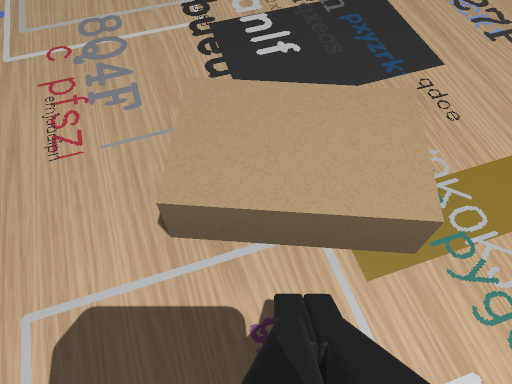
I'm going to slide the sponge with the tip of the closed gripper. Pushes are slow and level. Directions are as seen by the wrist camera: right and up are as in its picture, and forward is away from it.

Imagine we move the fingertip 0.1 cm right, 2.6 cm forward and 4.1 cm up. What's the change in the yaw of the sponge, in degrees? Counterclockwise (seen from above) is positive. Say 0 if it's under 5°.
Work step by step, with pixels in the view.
The push goes from (302, 314) to (296, 195).
In the view, it goes mostly up.
The center of mass is at (295, 161).
The push's line passes through the center of mass.
Pushing up, through the center of mass, slides it with almost no turn.
Answer: 0

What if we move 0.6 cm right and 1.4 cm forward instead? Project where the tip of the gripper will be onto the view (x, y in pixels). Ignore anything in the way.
(312, 302)
